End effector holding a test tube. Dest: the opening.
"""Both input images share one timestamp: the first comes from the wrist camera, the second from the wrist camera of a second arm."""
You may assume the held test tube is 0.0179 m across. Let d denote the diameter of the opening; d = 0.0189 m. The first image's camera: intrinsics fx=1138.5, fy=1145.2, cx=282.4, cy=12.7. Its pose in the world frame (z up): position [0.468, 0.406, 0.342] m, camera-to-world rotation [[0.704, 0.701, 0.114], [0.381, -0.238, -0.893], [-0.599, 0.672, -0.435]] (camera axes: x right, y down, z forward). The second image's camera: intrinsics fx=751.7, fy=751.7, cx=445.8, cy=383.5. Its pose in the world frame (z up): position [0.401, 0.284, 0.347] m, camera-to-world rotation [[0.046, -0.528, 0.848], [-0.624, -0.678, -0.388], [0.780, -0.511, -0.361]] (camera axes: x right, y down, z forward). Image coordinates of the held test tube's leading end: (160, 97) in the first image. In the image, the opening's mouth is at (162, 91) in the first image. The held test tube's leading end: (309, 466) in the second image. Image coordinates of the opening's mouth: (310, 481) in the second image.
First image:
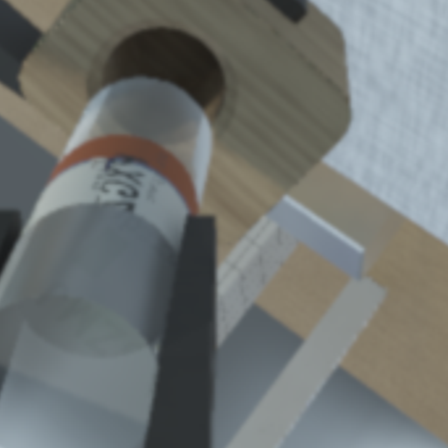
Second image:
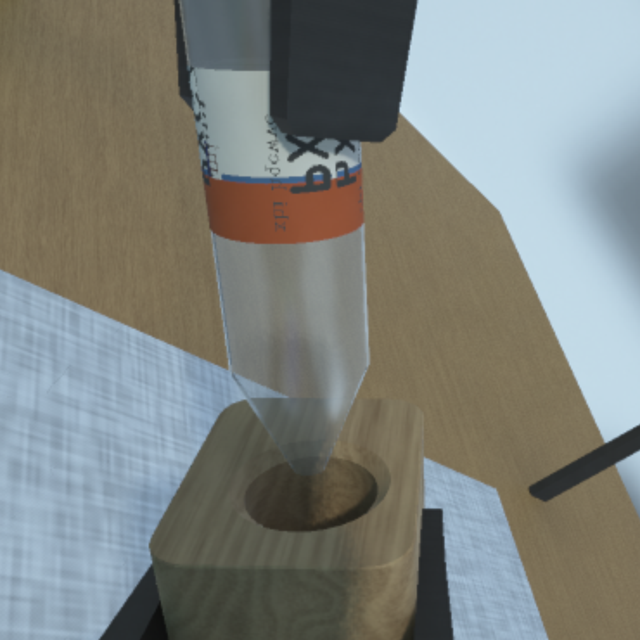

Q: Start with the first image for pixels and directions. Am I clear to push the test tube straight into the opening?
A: Yes. It's lined up and straight, so push it straight in.
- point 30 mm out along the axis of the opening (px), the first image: (131, 178)
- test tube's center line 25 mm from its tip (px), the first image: (134, 169)
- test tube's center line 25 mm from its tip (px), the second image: (294, 299)
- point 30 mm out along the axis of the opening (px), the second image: (293, 280)
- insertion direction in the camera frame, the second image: [-0.01, 0.89, 0.46]
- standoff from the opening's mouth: 2.5 mm
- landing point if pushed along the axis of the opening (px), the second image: (310, 481)
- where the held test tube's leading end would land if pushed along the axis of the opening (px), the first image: (162, 91)

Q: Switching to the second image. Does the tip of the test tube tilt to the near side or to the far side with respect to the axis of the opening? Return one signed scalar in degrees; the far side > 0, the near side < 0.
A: 0.0
